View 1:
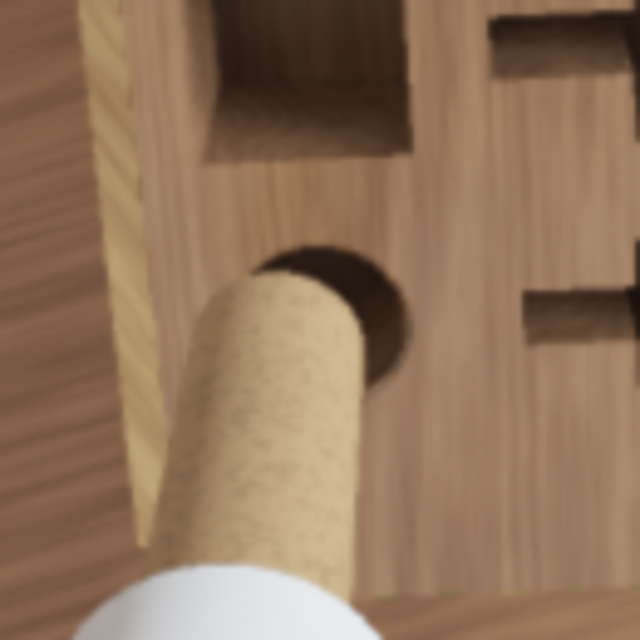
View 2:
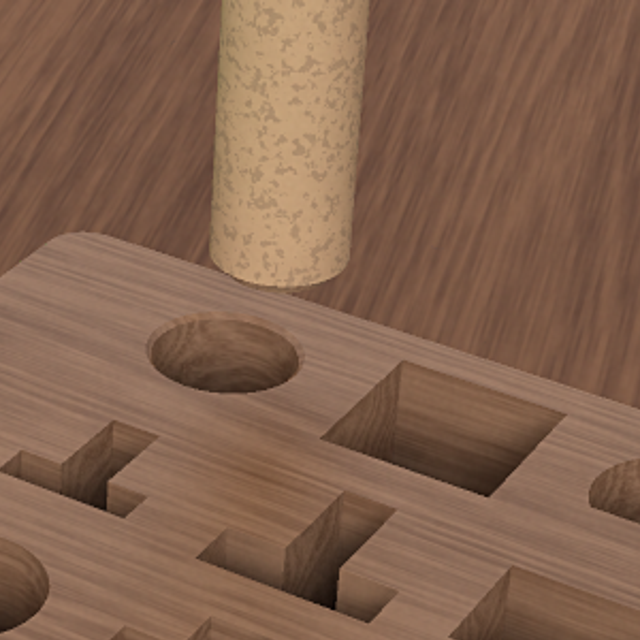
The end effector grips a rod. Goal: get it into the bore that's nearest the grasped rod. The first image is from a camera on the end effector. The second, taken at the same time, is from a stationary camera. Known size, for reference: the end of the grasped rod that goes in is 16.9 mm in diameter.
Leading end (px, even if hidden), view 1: [277, 341]
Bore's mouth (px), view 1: [319, 328]
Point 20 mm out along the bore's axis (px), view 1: [310, 422]
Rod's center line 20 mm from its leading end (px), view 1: [263, 446]
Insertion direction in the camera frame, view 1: [0.03, -0.33, 0.94]
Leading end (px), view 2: [278, 267]
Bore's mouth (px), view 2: [225, 351]
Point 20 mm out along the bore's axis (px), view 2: [235, 207]
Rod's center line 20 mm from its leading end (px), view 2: [288, 116]
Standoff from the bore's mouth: 11.9 mm
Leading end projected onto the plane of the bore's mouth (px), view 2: [271, 351]
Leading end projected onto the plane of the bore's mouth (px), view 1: [284, 288]
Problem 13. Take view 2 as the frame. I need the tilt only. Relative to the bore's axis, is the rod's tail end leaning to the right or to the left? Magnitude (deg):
Left, 1°
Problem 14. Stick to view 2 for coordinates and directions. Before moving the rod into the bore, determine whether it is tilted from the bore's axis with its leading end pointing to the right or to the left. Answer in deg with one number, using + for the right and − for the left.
1
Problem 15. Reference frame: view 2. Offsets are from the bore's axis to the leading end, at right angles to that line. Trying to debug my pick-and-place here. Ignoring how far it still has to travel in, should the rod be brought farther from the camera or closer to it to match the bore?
Closer
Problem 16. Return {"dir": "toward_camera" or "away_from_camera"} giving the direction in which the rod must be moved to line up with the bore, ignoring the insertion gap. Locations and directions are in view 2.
{"dir": "toward_camera"}
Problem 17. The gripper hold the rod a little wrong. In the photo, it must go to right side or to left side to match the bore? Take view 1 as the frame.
Right side
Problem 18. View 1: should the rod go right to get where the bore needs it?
yes
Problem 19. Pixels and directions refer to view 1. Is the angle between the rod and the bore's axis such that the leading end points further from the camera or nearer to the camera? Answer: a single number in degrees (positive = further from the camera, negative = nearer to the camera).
-1
